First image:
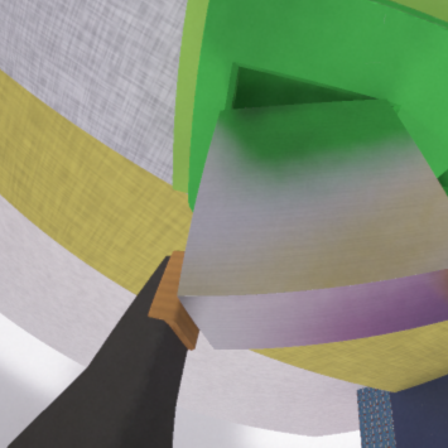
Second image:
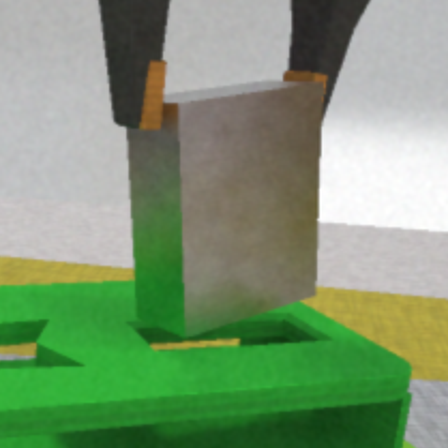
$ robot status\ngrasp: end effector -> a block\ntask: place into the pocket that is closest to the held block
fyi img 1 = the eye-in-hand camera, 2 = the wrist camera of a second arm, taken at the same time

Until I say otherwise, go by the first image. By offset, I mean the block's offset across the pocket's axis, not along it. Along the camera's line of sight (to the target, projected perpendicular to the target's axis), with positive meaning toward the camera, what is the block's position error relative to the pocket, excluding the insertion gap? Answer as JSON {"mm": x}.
{"mm": -2}

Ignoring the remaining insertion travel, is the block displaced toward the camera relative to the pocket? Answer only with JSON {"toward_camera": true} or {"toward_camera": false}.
{"toward_camera": false}

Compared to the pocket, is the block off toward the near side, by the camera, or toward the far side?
Toward the far side, 2 mm.

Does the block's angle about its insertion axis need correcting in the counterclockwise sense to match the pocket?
No.

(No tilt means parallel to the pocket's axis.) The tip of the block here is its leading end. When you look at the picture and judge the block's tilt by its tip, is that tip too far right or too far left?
The tip is too far left.
